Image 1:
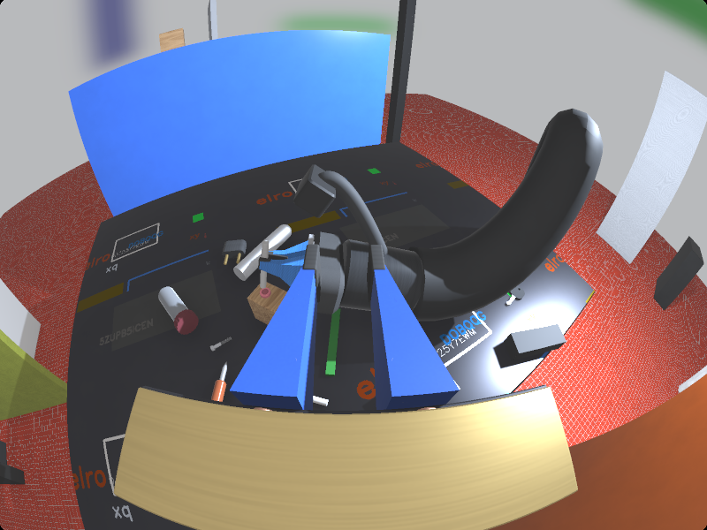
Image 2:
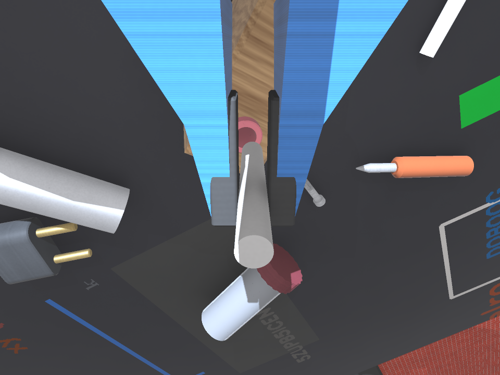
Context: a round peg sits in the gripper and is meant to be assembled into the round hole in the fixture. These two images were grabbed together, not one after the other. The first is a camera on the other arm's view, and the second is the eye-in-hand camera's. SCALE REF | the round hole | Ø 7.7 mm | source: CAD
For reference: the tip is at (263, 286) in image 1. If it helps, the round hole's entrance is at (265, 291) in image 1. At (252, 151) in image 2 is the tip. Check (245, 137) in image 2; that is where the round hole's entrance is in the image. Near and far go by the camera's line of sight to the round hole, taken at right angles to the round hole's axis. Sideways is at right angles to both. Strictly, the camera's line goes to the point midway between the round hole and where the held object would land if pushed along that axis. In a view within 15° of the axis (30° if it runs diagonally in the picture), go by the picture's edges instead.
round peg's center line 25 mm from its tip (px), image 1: (264, 266)
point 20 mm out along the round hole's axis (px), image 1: (261, 279)
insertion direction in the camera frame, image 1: [-0.05, 0.70, 0.72]
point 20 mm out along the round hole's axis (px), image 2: (256, 169)
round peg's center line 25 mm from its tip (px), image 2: (252, 183)
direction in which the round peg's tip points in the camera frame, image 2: [0.00, -0.40, 0.92]
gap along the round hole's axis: 9.5 mm
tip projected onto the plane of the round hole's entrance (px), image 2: (247, 137)
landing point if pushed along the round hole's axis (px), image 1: (264, 292)
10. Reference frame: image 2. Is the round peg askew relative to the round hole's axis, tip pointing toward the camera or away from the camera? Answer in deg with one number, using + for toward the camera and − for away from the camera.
-14.4
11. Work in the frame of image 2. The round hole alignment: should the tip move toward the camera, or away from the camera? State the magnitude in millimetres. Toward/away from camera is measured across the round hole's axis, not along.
toward, 0.3 mm
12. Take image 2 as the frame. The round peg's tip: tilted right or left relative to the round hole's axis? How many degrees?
right, 5.8°
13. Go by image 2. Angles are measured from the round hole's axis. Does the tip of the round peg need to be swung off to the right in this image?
No.
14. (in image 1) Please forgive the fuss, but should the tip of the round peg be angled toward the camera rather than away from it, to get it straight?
No
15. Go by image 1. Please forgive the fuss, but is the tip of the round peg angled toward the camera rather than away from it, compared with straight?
Yes
